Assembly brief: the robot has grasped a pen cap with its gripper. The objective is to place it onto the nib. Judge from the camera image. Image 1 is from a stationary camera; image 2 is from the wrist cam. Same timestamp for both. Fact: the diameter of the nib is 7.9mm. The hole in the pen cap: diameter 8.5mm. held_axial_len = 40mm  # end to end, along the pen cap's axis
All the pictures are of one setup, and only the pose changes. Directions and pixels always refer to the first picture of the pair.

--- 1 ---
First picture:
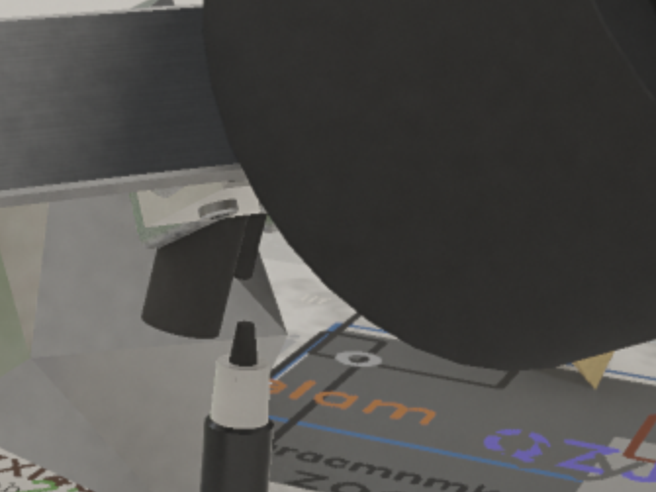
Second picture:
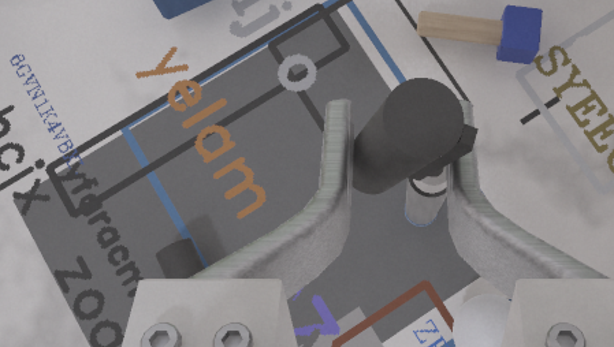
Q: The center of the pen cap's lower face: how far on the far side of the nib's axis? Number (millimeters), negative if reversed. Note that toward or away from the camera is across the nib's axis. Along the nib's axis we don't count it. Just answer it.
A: -7.3
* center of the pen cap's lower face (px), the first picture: (179, 328)
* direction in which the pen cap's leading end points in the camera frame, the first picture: [-0.20, 0.95, 0.23]

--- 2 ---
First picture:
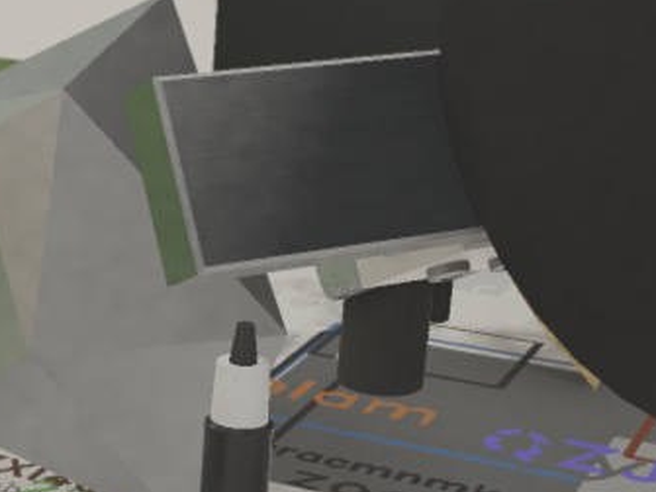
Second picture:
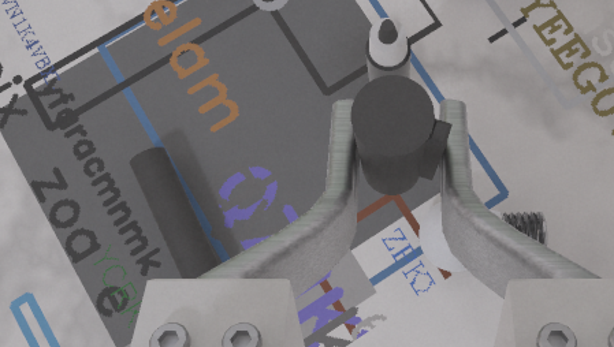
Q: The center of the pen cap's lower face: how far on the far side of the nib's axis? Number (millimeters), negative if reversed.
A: -20.4
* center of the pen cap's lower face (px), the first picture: (379, 383)
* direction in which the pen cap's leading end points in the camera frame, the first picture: [-0.02, 0.95, 0.32]
